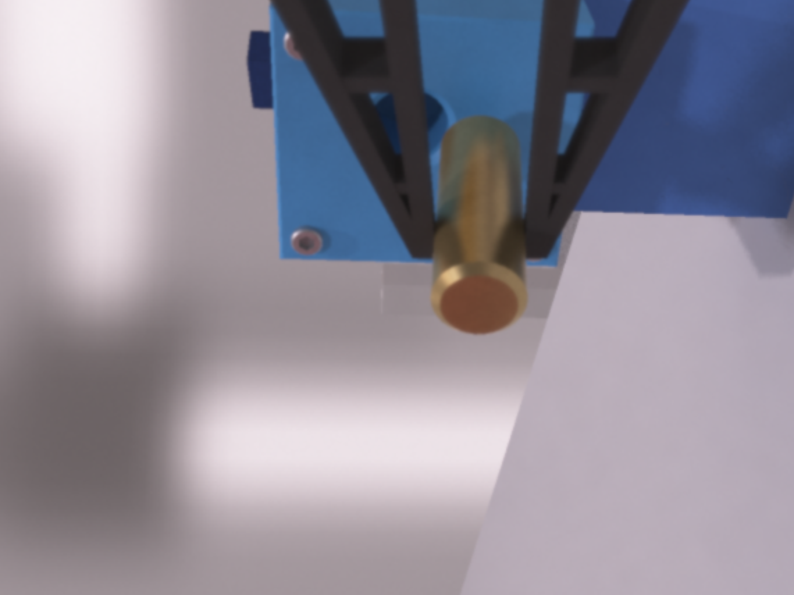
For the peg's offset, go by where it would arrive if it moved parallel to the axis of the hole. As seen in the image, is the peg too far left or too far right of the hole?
Too far right
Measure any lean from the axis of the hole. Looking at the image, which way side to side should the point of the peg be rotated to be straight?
Left
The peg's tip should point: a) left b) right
a
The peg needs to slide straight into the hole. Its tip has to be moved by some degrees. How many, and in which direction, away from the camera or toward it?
4.2 degrees, away from the camera.
